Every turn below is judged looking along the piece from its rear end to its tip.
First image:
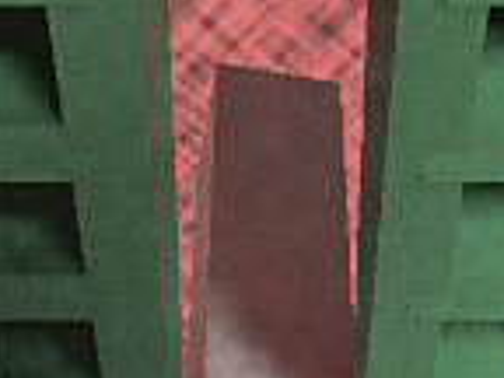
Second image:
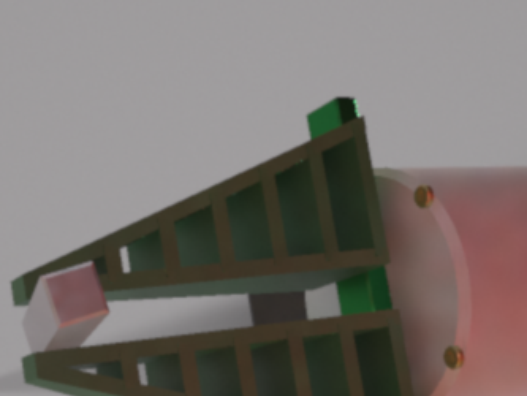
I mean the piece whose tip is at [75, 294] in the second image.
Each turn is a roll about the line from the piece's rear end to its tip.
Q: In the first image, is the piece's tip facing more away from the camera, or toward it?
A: away

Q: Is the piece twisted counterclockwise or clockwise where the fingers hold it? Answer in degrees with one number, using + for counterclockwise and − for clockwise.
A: -10.2
